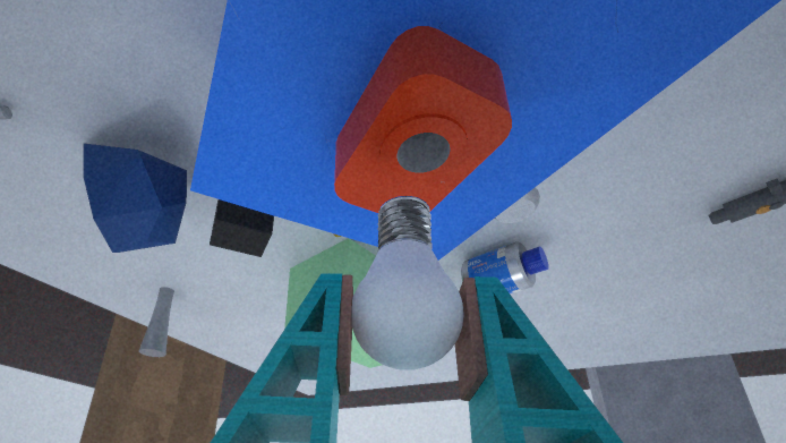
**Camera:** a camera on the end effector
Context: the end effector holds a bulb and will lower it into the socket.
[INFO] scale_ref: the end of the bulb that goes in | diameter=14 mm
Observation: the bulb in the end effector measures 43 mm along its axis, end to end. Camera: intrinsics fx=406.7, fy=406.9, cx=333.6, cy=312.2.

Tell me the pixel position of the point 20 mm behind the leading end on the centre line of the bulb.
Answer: [405, 277]
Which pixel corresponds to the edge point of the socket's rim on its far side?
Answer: [423, 172]
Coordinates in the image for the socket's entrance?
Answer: [423, 153]
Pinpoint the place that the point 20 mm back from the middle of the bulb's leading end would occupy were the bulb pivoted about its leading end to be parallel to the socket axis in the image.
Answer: [407, 277]
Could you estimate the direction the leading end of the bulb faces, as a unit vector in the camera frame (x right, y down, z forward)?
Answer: [0.06, -0.91, 0.42]
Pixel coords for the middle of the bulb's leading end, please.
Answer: [404, 211]
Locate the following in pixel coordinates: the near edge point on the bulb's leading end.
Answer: [402, 194]
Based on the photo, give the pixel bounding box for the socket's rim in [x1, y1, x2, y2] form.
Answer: [397, 132, 450, 172]
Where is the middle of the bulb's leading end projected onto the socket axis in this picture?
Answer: [427, 208]
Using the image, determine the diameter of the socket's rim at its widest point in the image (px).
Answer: 54 px
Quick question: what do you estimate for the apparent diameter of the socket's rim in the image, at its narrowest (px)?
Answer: 39 px
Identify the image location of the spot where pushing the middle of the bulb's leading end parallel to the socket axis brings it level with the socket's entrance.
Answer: [401, 158]
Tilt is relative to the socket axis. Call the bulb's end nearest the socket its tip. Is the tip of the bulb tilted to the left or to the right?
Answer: The tip is tilted to the right.
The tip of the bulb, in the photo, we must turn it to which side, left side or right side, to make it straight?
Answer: left
